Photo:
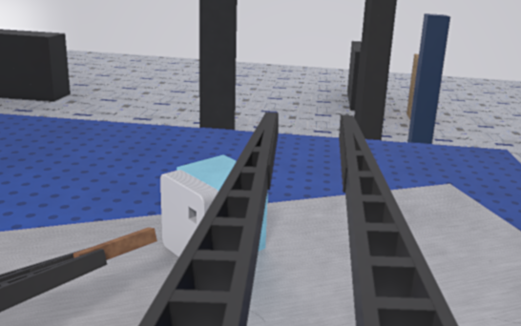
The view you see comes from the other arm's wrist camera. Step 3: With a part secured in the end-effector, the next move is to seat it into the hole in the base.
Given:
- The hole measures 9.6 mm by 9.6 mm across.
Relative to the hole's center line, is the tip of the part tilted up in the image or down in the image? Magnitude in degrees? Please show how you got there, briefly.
Tip at (152, 234)
20 mm back along its center line: (122, 245)
If it were straight, that would be at (122, 245)
The difference has a component of 0.0 px up in the image
At about 1.68 px/mm, that's 0.0 / 1.68 = 0.0 mm
Its rear end leans asin(0.0 / 20) = 0° that way
Final answer: 0 degrees

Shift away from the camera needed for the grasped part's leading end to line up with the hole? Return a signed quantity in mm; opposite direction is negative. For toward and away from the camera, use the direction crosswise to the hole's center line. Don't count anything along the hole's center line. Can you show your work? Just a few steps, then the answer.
Tip at (152, 234), hole at (192, 215)
Gap along the axis ≈ 29.3 mm
Pushed straight in, it lands at (192, 219)
Its miss has a component of 1.2 px farther from the camera
Scale that way ≈ 0.76 px/mm
Offset = 1.2 / 0.76 = 1.6 mm
Final answer: -1.6
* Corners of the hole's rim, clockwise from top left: (188, 206), (196, 211), (196, 224), (188, 218)
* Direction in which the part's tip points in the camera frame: [0.68, -0.18, 0.71]
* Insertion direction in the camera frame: [0.68, -0.18, 0.71]
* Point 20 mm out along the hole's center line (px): (165, 224)
